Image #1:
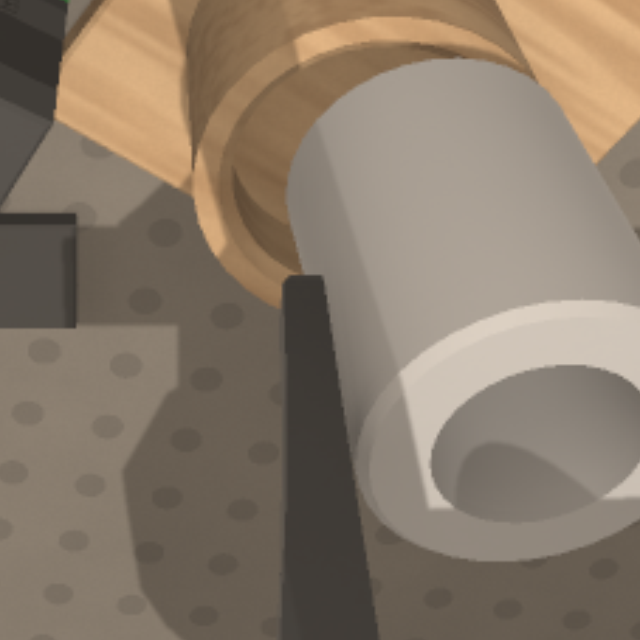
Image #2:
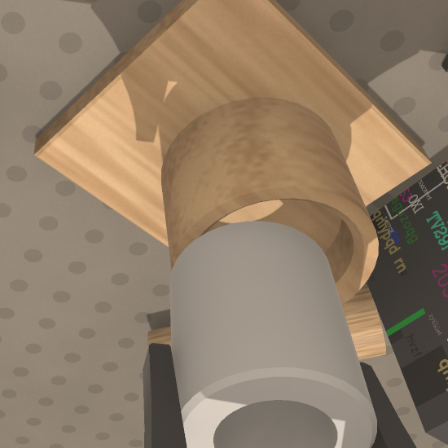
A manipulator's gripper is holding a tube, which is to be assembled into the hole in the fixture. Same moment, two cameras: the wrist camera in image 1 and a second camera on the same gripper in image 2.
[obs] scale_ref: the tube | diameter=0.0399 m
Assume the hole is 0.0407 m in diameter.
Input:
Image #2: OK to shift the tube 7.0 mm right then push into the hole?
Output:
No. Tilt the tube's back end 2 degrees right and 6 degrees away from the camera, pivoting on its leading end. Then make that move, and guide it straight in.
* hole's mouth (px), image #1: [378, 181]
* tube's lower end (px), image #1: [431, 180]
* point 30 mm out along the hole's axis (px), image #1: [416, 320]
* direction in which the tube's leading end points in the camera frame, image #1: [-0.11, -0.50, 0.86]
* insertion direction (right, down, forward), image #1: [-0.03, -0.44, 0.90]
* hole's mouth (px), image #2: [273, 265]
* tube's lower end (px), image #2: [249, 284]
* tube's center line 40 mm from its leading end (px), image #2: [270, 415]
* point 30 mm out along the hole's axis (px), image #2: [299, 362]
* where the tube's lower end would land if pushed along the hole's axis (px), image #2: [246, 271]
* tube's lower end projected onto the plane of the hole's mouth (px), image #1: [425, 162]
